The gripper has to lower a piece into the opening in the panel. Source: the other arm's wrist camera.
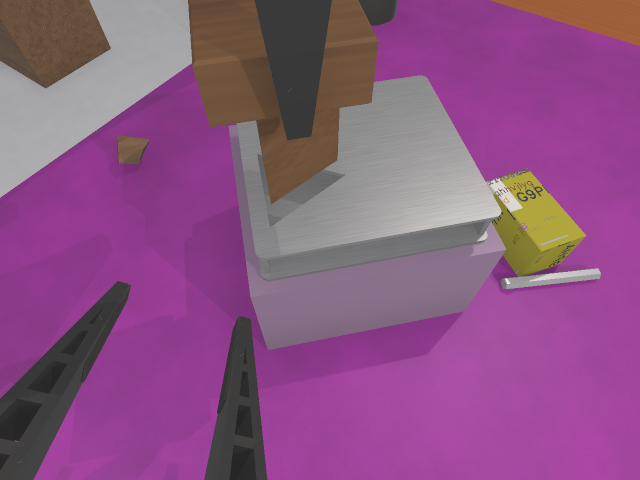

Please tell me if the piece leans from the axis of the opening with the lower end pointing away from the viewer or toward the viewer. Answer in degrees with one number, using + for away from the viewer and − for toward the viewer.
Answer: 0
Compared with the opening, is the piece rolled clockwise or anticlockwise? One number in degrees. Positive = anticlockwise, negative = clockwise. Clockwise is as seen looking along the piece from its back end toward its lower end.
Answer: 0
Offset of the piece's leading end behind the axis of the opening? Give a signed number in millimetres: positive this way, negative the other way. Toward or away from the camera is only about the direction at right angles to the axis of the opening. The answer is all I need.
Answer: -3
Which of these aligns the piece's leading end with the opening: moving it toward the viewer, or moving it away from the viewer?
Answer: Away
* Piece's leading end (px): (289, 168)
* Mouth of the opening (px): (290, 183)
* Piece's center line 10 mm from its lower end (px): (288, 153)
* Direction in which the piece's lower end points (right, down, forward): [0.02, 0.54, 0.84]
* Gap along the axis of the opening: 14 mm
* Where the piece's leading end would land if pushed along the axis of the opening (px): (291, 187)
